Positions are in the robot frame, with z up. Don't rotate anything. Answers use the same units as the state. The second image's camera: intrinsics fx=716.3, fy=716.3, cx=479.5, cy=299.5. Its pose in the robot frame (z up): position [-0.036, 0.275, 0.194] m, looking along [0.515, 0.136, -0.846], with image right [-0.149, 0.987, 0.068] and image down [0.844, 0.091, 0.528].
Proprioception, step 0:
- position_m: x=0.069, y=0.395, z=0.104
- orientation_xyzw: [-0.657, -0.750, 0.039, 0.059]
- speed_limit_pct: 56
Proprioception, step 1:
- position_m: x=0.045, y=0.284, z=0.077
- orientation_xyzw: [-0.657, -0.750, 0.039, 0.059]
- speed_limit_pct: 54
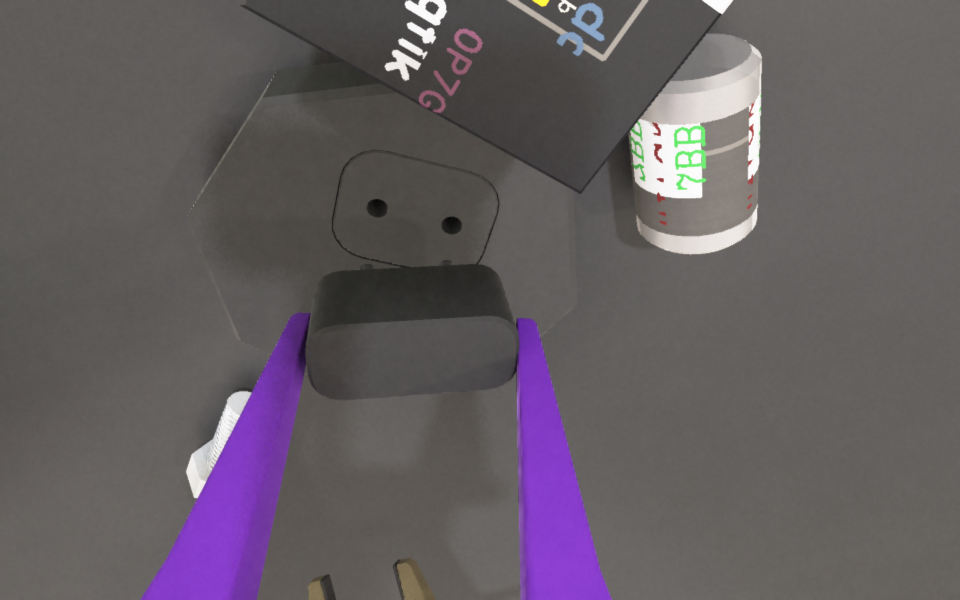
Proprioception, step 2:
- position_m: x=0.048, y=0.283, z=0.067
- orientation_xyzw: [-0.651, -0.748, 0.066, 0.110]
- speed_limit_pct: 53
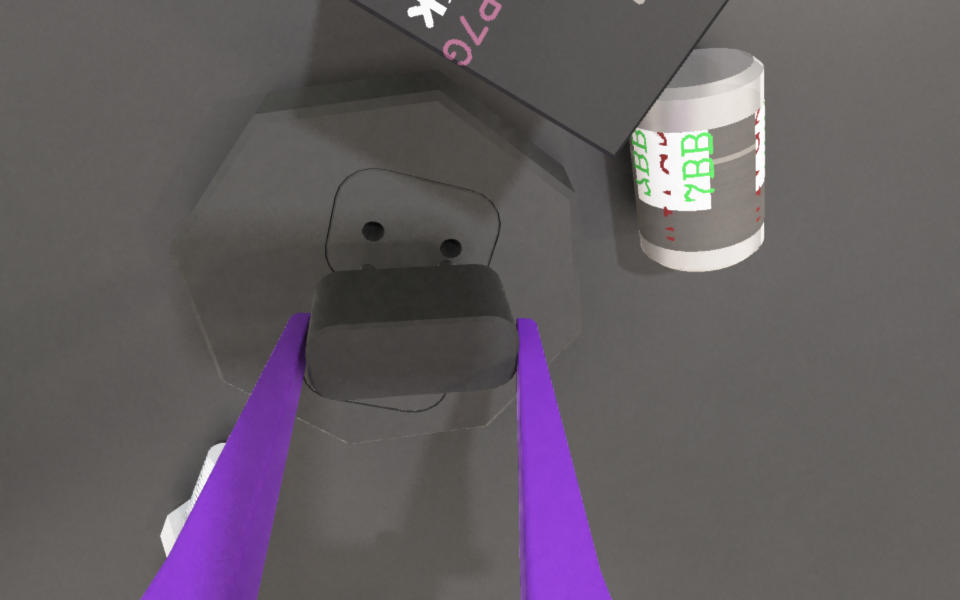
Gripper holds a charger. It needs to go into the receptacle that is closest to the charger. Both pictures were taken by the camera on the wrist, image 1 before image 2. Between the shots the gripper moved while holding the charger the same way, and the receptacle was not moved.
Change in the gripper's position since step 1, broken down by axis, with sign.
x=0.003, y=-0.001, z=-0.010

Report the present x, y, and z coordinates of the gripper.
x=0.048, y=0.283, z=0.067
